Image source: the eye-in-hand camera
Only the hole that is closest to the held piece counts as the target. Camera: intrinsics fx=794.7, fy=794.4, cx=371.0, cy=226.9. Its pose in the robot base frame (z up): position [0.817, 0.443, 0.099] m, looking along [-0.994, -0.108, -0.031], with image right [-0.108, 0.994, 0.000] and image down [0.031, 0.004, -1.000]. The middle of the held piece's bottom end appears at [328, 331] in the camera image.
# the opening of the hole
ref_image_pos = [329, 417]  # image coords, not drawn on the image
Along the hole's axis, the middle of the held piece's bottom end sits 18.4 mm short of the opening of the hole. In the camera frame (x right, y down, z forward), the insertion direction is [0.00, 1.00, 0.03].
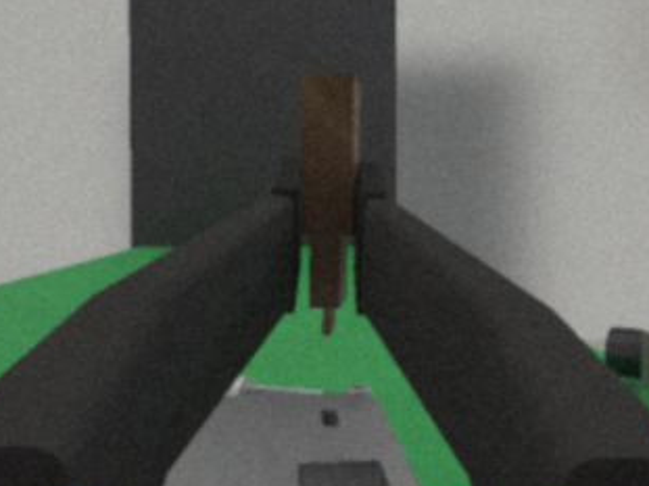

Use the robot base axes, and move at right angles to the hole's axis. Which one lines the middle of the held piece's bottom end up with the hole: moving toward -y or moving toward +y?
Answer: +y
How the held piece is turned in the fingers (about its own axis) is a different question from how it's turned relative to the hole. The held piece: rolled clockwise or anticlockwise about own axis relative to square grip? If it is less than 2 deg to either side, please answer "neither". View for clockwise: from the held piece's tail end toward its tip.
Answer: clockwise
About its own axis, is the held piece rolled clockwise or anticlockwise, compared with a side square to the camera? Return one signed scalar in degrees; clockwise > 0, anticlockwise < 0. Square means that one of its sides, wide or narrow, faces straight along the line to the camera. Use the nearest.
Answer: +6
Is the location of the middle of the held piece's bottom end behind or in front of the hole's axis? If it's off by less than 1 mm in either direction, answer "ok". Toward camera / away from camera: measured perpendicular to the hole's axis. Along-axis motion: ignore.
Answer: behind
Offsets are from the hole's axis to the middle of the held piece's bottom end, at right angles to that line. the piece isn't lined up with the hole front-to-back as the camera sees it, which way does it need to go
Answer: forward, toward the camera
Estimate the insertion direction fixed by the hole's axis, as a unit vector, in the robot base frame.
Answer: [0.00, 0.00, -1.00]
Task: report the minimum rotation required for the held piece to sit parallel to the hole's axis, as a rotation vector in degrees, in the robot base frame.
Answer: [1, 0, 0]
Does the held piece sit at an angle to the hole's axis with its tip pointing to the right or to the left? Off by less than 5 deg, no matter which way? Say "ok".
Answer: ok
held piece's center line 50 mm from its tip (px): [331, 109]
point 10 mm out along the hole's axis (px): [329, 372]
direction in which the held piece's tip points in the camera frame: [-0.02, 1.00, 0.03]
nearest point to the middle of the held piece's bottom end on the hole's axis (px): [329, 334]
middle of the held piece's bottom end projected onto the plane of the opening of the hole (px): [328, 412]
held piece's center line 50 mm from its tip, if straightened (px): [328, 109]
